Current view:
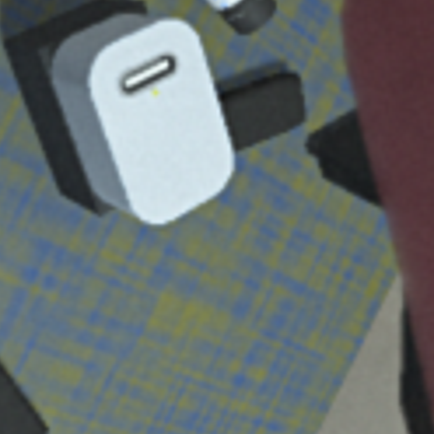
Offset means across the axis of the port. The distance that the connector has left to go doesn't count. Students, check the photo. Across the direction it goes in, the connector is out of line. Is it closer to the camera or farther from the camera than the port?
Closer
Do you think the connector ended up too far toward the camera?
Yes
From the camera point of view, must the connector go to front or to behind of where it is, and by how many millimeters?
To behind, 3.6 mm
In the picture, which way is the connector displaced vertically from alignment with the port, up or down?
Down
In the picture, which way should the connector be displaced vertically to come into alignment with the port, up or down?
Up
